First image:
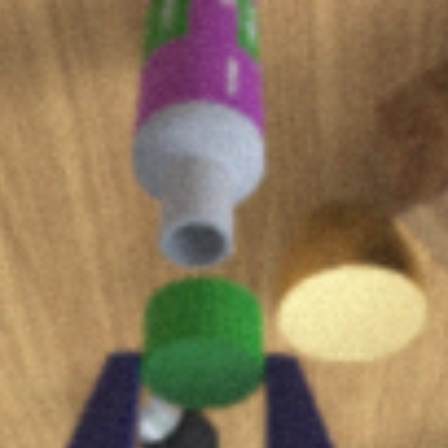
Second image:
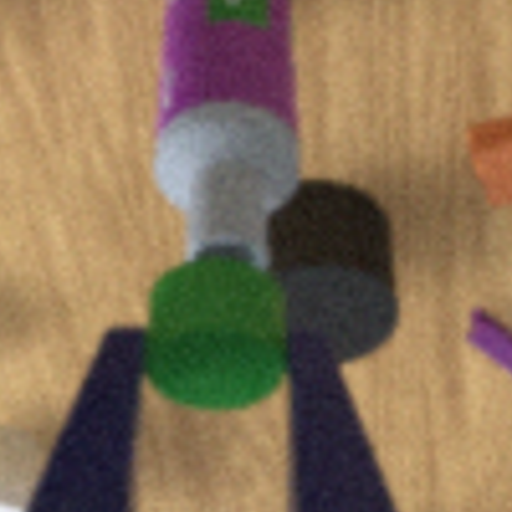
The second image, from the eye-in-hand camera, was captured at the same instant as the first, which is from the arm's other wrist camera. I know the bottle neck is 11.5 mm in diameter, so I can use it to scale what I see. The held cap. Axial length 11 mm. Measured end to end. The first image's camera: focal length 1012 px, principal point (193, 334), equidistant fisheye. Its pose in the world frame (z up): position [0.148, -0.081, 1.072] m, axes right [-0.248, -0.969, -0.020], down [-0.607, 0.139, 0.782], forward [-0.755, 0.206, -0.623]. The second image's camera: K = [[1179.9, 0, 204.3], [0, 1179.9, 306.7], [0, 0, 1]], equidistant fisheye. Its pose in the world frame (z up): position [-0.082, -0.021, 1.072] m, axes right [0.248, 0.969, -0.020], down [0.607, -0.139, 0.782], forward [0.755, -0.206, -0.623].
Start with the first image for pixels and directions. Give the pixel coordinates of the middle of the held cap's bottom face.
(203, 315)
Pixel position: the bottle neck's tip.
(196, 244)
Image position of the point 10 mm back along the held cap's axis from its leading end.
(202, 368)
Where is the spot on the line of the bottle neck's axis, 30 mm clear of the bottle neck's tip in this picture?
(192, 404)
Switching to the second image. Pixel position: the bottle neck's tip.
(226, 264)
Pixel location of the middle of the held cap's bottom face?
(216, 301)
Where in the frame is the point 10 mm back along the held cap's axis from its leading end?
(215, 363)
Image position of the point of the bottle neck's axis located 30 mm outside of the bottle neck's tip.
(224, 447)
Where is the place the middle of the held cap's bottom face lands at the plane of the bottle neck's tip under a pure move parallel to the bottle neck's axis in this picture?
(217, 242)
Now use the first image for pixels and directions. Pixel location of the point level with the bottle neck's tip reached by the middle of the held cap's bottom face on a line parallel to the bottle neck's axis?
(204, 264)
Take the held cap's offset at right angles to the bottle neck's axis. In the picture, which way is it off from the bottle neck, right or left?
right
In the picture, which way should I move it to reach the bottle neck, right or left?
left
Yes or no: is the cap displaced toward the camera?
No
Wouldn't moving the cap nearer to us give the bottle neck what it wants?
Yes
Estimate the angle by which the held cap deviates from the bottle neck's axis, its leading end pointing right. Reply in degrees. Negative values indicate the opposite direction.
0.0
